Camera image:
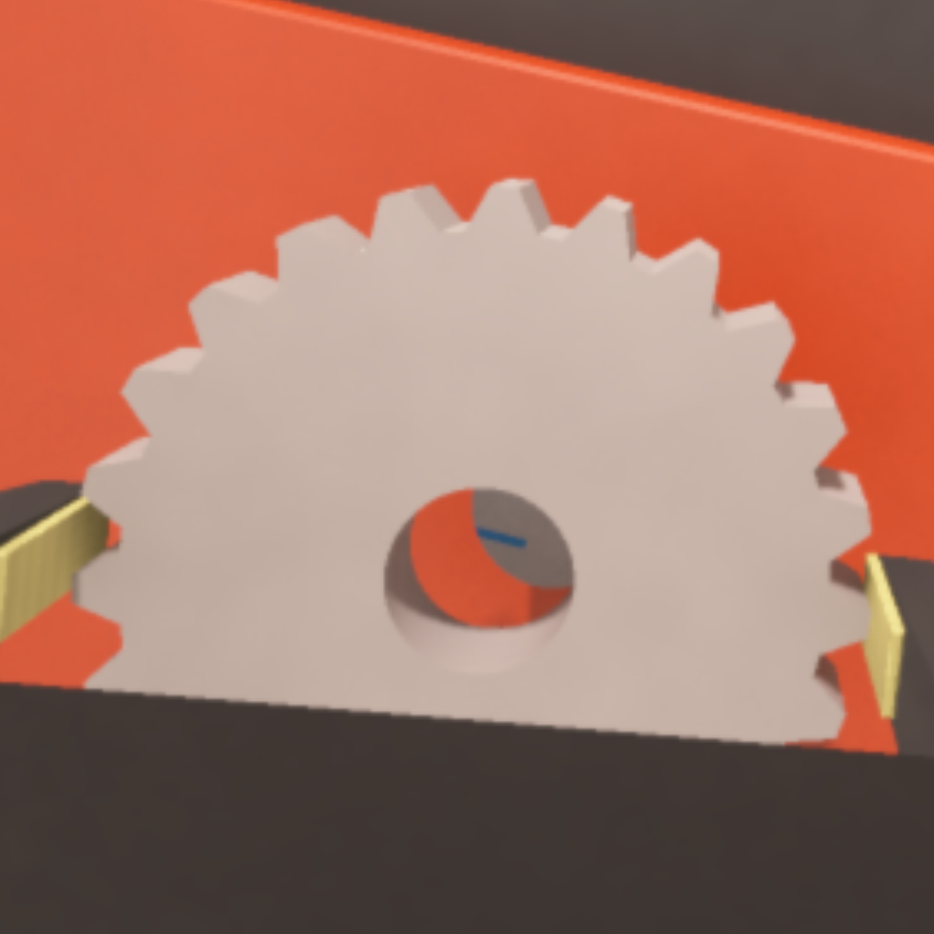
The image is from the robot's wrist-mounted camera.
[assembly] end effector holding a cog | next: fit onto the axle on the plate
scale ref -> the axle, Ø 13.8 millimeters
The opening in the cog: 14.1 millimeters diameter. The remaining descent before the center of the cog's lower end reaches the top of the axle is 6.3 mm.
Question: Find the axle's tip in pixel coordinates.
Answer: (549, 509)
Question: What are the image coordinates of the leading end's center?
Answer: (498, 542)
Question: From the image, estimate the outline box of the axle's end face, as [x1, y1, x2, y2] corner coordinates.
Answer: [471, 431, 627, 587]
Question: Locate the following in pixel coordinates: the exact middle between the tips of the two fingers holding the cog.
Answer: (493, 558)
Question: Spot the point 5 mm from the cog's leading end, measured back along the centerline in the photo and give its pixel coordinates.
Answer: (486, 565)
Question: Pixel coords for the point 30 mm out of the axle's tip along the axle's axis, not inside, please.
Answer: (404, 678)
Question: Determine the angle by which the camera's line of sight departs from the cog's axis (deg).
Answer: 22°
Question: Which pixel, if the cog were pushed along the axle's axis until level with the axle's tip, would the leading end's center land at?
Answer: (523, 515)
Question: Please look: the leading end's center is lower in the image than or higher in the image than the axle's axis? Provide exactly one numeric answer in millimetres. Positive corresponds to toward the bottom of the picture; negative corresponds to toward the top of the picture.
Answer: 0.6
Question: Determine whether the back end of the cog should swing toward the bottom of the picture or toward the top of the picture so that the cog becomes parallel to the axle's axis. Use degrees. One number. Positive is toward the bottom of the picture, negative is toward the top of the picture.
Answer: 1
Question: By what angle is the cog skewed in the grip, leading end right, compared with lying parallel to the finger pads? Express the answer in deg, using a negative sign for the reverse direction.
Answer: 0
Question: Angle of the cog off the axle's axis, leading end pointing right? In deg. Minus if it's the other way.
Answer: -9
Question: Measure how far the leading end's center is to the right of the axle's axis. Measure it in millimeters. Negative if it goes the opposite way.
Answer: -2.3
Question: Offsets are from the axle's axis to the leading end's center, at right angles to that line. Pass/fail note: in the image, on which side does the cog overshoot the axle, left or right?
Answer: Left
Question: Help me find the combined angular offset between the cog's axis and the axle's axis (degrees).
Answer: 10°
